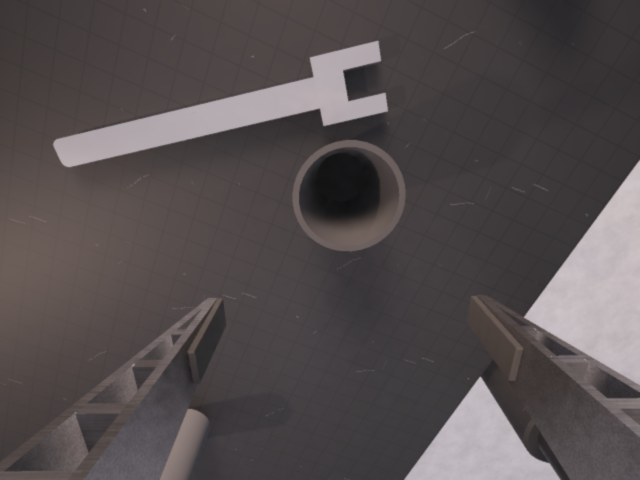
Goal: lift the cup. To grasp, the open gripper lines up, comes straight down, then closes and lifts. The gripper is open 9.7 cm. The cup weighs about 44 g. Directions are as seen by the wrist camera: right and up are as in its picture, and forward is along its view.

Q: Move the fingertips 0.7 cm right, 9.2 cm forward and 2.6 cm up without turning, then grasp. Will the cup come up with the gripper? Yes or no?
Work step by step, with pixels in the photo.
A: Open fingertips: (273, 243) and (416, 242)
Their height above the table: 4.9 cm
Way in: clear.
The fingers overlap it by 2.8 cm from their tips.
They meet a corner or a slope.
That's too steep for friction to hold.
Answer: No
